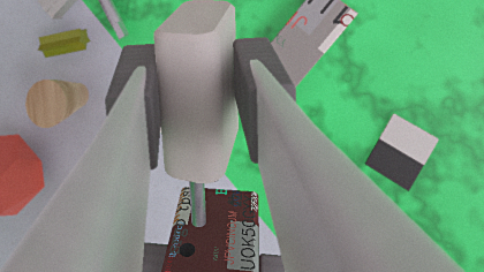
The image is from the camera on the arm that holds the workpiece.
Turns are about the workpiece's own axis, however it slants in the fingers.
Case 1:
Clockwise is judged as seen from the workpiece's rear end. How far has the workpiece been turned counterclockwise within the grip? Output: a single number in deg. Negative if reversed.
-17
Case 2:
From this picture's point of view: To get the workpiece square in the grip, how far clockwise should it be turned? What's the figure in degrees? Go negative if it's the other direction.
-17
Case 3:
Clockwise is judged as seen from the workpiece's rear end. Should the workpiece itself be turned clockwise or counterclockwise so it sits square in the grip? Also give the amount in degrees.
17° counterclockwise
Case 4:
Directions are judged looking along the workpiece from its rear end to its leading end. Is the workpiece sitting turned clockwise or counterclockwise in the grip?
Clockwise
